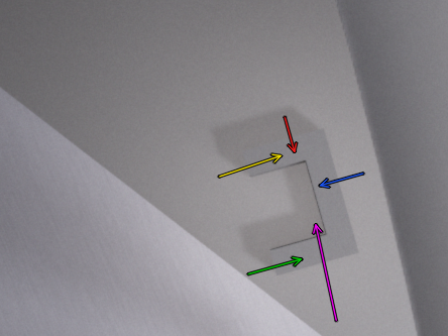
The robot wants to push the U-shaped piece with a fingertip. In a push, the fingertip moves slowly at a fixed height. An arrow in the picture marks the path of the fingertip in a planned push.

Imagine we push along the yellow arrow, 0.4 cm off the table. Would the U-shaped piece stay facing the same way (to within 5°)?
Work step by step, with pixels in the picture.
The push goes from (219, 176) to (280, 155).
In the picture, it goes mostly right.
The center of mass is at (308, 199).
The push's line passes above the center of mass.
Pushing right, above the center of mass, turns it clockwise.
Answer: No
